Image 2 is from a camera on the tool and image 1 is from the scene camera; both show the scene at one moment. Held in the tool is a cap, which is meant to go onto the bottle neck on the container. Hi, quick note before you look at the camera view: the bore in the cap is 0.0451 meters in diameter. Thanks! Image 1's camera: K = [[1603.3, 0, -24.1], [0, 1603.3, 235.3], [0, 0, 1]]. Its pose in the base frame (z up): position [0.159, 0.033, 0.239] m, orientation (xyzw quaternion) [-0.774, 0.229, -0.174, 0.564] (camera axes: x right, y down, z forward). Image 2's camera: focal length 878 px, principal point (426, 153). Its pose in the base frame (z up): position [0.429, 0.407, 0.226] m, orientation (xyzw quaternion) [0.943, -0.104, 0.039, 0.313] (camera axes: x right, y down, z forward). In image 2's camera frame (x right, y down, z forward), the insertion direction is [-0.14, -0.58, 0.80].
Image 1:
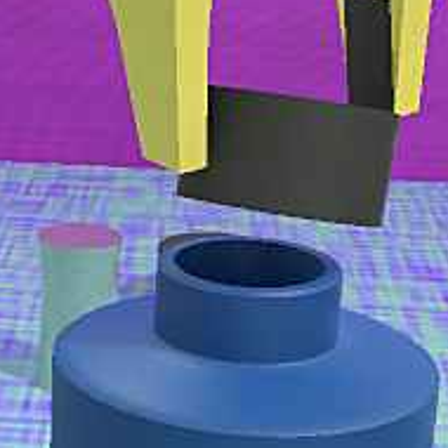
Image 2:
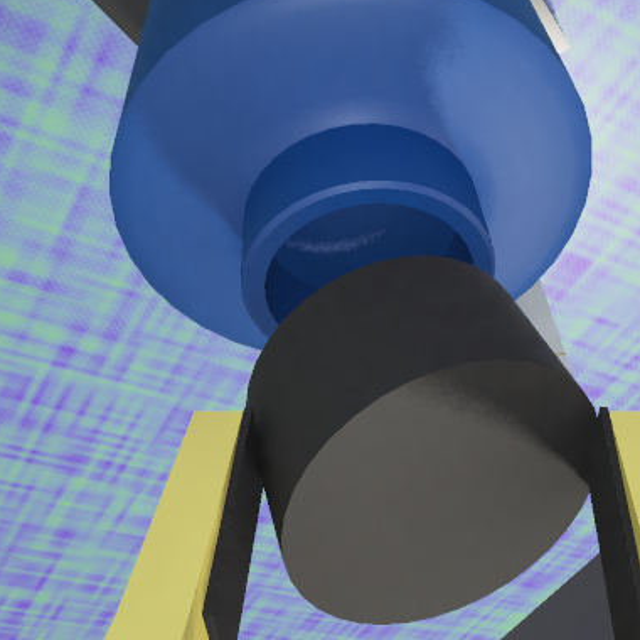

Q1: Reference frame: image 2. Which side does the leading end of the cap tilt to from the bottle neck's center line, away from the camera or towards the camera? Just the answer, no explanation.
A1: away

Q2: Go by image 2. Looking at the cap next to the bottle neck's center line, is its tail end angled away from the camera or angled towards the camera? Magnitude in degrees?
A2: towards, 8°

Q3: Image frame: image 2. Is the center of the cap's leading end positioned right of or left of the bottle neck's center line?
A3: right

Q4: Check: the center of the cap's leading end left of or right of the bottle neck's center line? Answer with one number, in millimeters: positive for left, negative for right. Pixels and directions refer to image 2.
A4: -1.3

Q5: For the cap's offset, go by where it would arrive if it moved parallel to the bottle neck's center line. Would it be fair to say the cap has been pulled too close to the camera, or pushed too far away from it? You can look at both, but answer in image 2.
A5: pushed

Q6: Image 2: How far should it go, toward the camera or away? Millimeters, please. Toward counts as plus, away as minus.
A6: +7.4 mm
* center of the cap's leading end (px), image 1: (277, 210)
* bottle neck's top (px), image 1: (249, 262)
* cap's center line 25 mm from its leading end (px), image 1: (294, 104)
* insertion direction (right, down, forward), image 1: [-0.01, 0.95, 0.30]
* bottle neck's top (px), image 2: (371, 285)
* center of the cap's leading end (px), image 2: (391, 380)
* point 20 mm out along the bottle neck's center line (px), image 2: (382, 376)
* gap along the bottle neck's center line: 14.9 mm
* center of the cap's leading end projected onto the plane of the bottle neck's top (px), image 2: (382, 313)
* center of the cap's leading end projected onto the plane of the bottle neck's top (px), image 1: (272, 270)

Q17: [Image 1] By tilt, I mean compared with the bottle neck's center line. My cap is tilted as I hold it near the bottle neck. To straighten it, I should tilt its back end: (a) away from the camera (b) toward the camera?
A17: b
